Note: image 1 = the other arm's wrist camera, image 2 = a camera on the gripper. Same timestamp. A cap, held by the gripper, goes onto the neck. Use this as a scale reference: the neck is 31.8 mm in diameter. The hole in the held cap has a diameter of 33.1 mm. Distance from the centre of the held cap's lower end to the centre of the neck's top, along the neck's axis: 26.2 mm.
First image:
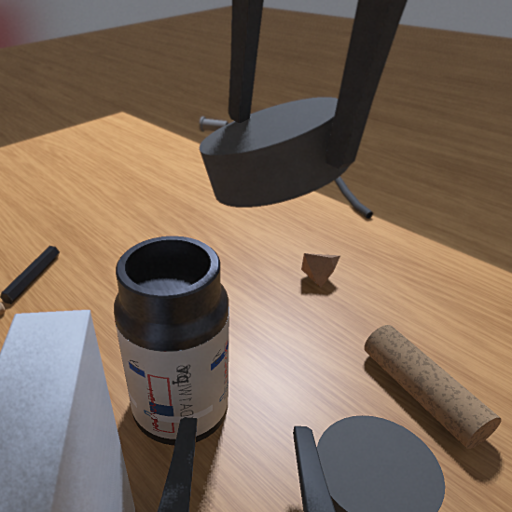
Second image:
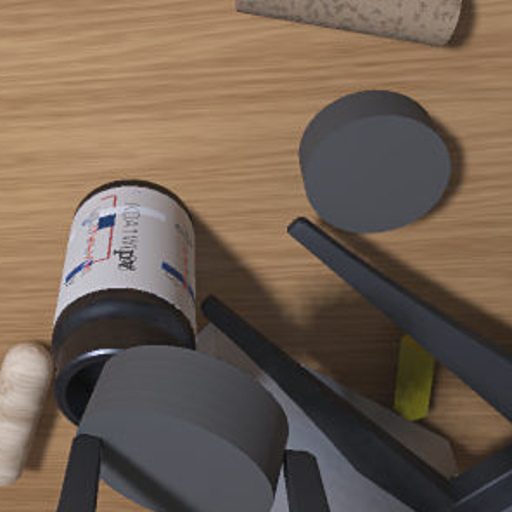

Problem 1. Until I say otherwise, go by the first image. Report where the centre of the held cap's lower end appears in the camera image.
(280, 175)
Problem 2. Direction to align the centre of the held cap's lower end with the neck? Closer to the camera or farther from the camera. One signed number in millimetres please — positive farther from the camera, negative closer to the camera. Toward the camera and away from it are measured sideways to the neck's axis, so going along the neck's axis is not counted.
-4.3
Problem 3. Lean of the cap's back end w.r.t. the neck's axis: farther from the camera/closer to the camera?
Farther
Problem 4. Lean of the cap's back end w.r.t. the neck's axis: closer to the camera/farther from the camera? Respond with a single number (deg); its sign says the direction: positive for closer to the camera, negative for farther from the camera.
-7
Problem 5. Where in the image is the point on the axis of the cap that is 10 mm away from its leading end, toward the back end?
(271, 140)
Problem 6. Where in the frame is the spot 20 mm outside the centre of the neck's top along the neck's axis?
(162, 204)
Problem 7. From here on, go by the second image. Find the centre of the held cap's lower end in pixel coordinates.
(192, 406)
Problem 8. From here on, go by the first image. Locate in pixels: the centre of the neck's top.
(167, 263)
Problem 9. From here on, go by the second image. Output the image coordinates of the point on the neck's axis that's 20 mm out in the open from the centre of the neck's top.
(113, 468)
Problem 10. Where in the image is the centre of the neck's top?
(119, 398)
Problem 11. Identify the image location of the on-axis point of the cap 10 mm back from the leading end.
(177, 451)
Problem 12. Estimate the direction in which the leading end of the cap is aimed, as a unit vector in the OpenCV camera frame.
[0.35, -0.66, 0.66]
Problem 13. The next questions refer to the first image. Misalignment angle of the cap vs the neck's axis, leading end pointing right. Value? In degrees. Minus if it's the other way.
17
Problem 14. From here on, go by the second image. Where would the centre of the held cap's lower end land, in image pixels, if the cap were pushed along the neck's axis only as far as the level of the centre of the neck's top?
(191, 313)
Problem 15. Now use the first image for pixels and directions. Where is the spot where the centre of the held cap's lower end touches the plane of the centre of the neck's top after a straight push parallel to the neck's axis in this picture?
(274, 254)
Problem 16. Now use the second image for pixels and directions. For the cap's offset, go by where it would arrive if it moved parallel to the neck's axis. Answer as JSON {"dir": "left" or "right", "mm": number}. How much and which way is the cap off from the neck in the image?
{"dir": "right", "mm": 15.7}
